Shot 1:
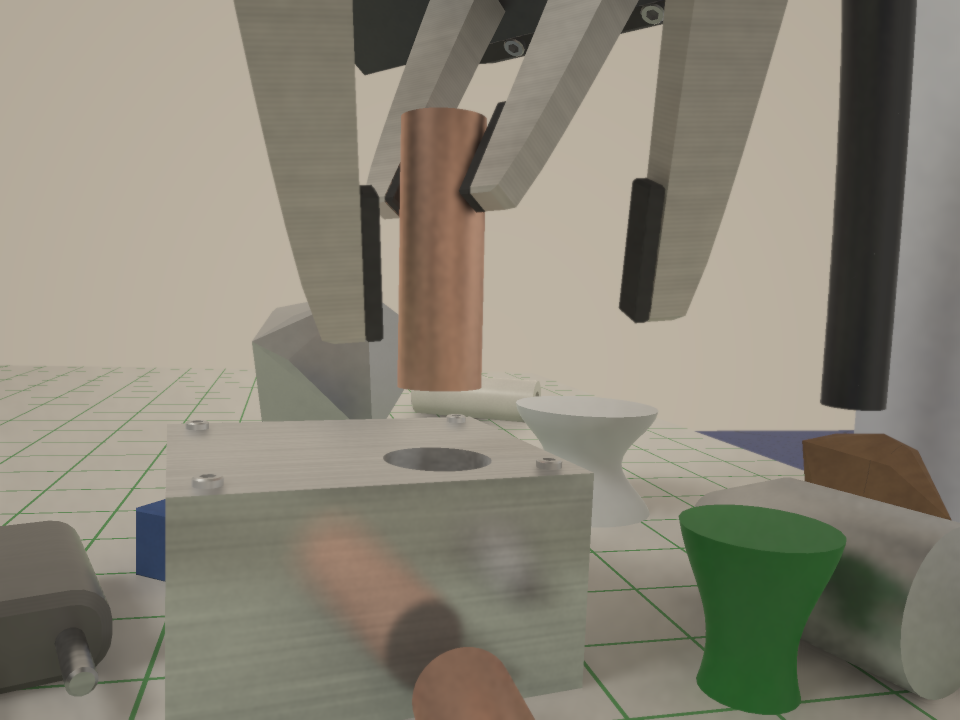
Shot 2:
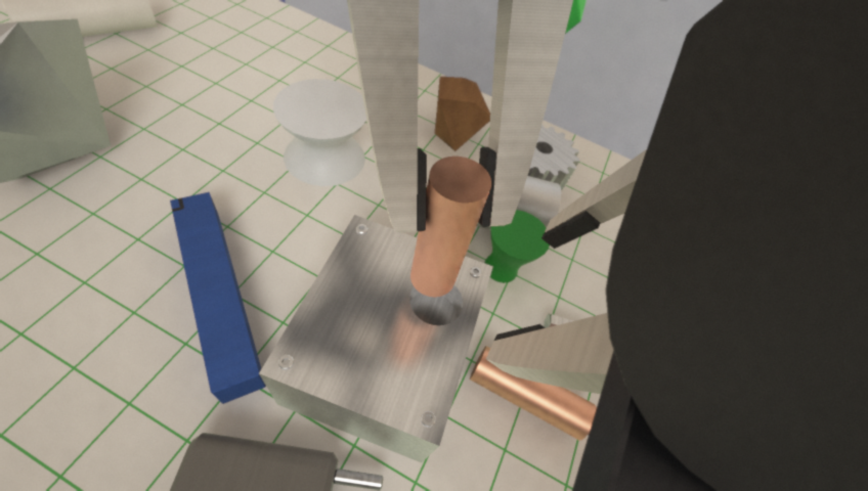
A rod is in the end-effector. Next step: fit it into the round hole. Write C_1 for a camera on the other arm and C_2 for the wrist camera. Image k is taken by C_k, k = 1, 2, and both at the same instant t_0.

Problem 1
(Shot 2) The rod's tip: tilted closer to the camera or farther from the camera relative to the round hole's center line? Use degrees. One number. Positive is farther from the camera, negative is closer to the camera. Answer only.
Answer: 1
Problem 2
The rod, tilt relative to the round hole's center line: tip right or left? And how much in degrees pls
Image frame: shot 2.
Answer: 1° right
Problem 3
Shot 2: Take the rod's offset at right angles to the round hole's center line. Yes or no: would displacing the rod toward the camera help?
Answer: Yes
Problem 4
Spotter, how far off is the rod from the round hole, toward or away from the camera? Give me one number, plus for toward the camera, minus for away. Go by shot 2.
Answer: -1.3 mm
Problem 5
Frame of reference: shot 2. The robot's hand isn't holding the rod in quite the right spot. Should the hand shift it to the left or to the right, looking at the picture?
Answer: It should shift it to the right.
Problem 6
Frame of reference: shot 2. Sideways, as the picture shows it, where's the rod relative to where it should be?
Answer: Too far left
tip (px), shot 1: x=439, y=386
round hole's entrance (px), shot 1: x=437, y=458
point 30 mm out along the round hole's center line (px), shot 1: x=443, y=283
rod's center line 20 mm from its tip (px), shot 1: x=441, y=272
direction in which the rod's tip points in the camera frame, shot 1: [-0.02, 1.00, 0.07]
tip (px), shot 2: x=433, y=276
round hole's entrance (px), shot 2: x=436, y=300
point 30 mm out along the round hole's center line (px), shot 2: x=454, y=253
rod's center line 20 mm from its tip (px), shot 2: x=442, y=241
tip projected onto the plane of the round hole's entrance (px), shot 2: x=427, y=293
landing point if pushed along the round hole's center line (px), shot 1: x=437, y=453
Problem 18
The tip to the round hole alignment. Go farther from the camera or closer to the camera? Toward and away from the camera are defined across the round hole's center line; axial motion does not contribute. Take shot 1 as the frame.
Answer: closer
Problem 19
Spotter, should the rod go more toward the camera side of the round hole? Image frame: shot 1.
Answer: Yes
